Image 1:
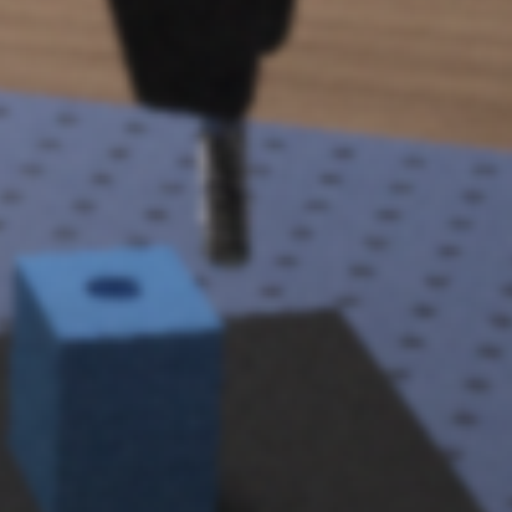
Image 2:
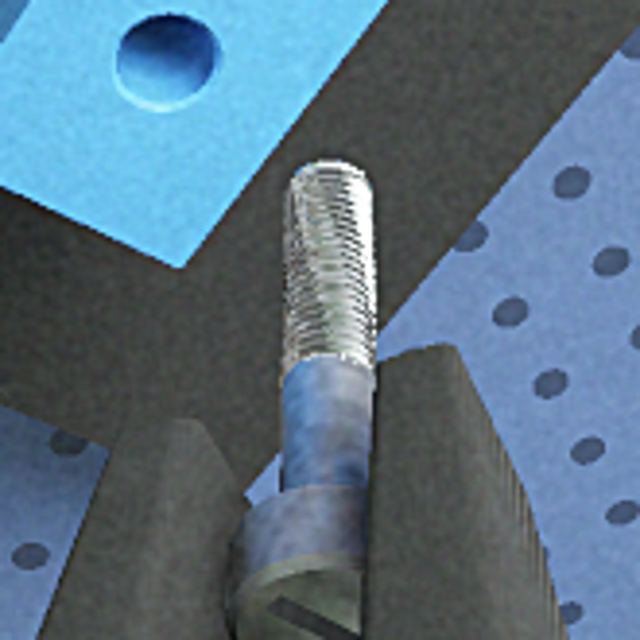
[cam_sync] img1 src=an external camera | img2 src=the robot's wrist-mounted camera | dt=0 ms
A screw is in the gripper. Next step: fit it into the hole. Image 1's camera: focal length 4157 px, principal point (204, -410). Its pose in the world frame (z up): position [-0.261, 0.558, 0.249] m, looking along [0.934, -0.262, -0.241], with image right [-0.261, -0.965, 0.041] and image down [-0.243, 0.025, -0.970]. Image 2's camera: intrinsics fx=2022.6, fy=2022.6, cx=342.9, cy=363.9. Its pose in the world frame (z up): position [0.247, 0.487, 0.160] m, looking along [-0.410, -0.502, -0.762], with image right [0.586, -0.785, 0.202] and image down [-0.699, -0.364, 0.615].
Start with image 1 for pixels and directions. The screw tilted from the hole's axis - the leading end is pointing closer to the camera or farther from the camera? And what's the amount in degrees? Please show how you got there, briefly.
If it were straight, the screw would be seen about 67° from end-on
It's seen about 56° from end-on
Its rear end leans 67 - 56 = 11° closer to the camera, so its leading end points farther from the camera
Answer: farther, 11°
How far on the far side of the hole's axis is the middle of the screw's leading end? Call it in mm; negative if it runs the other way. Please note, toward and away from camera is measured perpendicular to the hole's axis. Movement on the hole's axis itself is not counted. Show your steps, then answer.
Image 1: leading end at (227, 257), hole at (115, 288)
Image 2: leading end at (329, 192), hole at (166, 63)
Let g be the gap along the axis, d the offset away from image 1's camera, and s the offset to the right in image 1
s ≈ 13.6 mm
In image 1 it looks 4.2 mm out along the axis: 0.92 g + 0.4 d - 0.01 s = 4.2
In image 2 it looks 8.4 mm across the axis (right is positive): 0.89 d + 0.46 s = 8.4
Solving: g = 3.7 mm, d = 2.4 mm
Answer: 2.4
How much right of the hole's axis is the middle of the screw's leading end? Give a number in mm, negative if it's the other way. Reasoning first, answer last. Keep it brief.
Leading end at (227, 257), hole at (115, 288)
Gap along the axis ≈ 3.6 mm
Pushed straight in, it lands at (226, 284)
Its miss has a component of 110.7 px right
Scale that way ≈ 8.12 px/mm
Offset = 110.7 / 8.12 = 13.6 mm
Answer: 13.6
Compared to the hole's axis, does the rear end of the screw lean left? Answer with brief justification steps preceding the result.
Leading end at (227, 257)
10 mm back along its center line: (225, 189)
If it were straight, that would be at (230, 181)
The difference has a component of 5.4 px left
At about 8.17 px/mm, that's 5.4 / 8.17 = 0.7 mm
Its rear end leans asin(0.7 / 10) = 4° that way, so its leading end points right
Answer: yes
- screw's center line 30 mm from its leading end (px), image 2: (329, 513)
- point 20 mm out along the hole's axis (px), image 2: (212, 233)
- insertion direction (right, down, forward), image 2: [-0.20, -0.62, 0.76]
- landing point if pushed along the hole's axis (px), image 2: (319, 164)
